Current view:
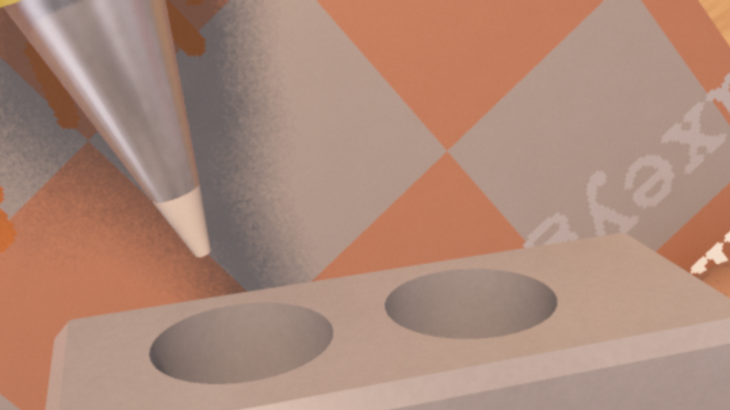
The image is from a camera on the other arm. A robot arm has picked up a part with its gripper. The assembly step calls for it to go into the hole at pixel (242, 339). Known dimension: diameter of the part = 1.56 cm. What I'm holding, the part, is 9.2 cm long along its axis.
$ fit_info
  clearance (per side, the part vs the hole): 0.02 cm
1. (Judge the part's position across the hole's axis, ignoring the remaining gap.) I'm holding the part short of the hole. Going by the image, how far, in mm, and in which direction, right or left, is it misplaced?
2.3 mm, left

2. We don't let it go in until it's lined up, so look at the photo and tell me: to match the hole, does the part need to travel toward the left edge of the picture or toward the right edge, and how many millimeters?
Toward the right edge, 2.3 mm

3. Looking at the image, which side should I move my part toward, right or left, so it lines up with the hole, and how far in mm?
Right, 2.3 mm

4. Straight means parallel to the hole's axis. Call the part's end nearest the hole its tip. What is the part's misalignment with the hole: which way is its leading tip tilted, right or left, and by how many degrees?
Right, 14 degrees

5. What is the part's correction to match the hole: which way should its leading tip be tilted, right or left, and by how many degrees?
Left, 14 degrees

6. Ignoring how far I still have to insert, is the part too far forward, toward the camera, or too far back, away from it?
It's too far back.
